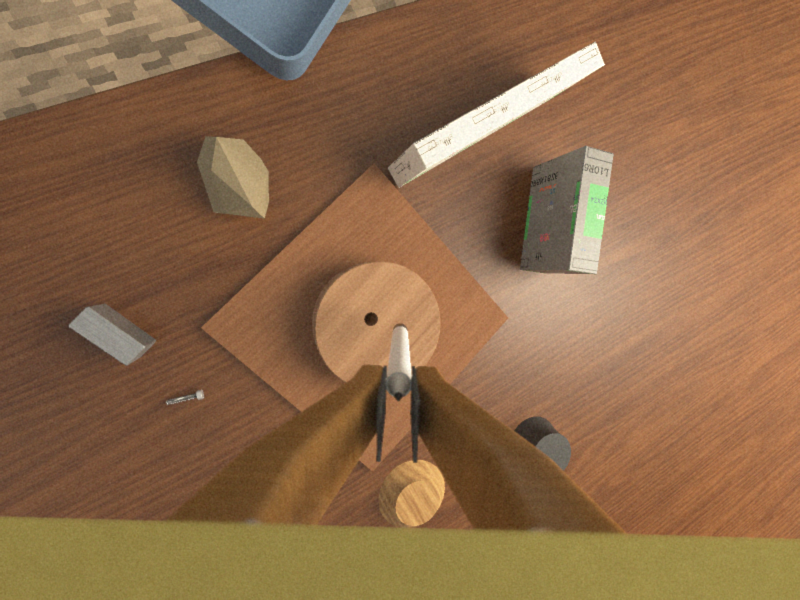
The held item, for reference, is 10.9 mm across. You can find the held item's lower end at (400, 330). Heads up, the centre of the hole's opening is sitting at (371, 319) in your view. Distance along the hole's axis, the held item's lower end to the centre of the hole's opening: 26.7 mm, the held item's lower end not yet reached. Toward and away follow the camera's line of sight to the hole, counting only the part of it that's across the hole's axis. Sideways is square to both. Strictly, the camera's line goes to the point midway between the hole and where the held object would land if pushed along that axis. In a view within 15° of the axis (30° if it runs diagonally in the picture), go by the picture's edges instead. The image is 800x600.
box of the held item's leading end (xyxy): [394, 324, 406, 336]
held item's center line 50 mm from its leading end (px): (399, 344)
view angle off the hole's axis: 15°
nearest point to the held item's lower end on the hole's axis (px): (379, 323)
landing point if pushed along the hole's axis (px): (390, 325)
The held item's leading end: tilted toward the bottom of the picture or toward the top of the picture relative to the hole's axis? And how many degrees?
up, 9°
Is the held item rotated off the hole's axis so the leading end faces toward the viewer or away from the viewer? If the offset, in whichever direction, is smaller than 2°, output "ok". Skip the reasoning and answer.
away
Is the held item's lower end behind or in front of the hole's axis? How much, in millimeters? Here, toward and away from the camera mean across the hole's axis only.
behind, 16.9 mm
